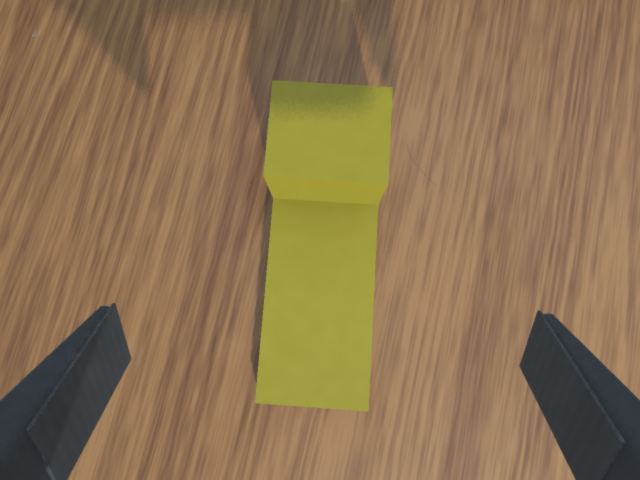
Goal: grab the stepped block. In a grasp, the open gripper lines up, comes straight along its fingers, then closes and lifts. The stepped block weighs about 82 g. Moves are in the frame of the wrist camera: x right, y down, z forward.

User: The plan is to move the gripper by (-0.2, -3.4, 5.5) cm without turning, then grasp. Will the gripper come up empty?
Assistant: Yes

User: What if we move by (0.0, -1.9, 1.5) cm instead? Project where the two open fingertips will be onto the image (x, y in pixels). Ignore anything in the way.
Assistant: (148, 252) and (501, 258)

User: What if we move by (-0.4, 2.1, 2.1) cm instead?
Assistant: (143, 389) and (479, 396)

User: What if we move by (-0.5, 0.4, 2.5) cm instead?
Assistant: (143, 327) and (470, 333)

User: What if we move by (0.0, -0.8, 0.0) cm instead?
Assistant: (123, 296) and (527, 303)
